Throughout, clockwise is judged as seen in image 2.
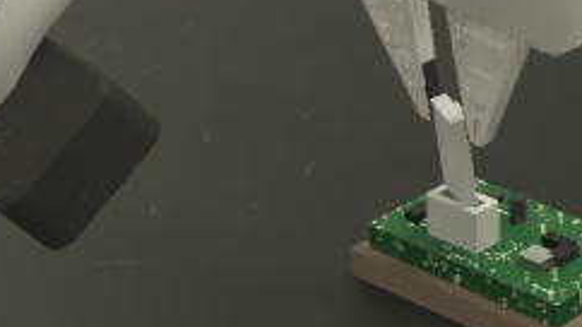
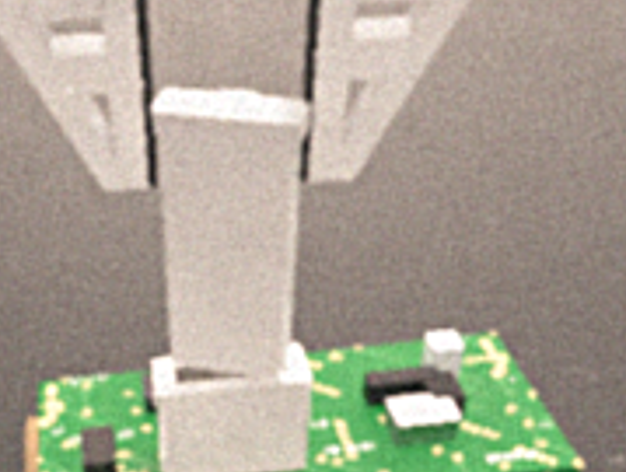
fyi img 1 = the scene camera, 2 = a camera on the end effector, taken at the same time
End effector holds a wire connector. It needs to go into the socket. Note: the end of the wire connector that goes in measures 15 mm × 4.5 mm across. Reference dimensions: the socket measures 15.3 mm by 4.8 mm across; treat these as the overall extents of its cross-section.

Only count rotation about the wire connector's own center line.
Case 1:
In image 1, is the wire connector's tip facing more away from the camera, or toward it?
away
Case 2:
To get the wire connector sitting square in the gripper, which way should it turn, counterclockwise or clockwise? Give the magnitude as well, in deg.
counterclockwise, 16°
